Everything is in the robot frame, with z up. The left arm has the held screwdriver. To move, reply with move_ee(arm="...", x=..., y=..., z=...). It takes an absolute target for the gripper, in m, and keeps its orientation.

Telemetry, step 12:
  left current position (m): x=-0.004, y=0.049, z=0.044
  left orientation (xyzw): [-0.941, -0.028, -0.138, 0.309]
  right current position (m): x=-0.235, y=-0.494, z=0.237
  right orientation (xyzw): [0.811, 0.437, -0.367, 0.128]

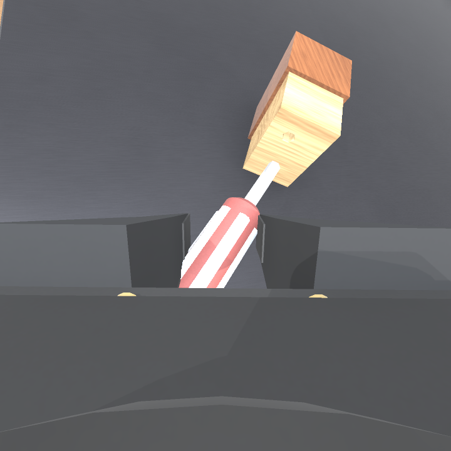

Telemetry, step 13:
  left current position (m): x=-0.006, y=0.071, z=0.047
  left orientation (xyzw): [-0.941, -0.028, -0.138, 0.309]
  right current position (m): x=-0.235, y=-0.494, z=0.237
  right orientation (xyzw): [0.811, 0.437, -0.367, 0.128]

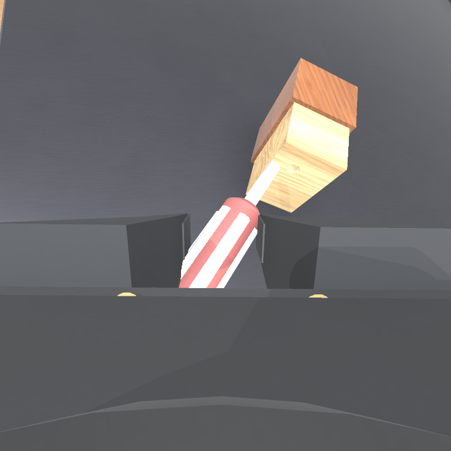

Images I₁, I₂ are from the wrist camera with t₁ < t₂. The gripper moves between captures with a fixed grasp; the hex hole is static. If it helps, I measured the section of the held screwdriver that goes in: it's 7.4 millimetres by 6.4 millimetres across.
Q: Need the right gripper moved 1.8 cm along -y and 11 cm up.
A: move_ee(arm="right", x=-0.235, y=-0.512, z=0.347)
